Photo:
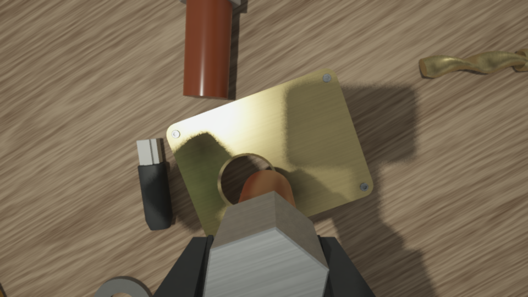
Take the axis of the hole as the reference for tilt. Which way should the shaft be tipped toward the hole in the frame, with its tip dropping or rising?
dropping
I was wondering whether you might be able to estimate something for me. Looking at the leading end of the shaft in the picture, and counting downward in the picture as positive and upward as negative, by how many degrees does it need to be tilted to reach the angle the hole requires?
+2.8°
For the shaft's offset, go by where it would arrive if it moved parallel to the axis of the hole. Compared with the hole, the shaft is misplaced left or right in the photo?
Right
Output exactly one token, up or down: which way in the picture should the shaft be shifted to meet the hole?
up
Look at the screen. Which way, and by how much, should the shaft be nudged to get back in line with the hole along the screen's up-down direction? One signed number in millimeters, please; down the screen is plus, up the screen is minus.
-2.6 mm
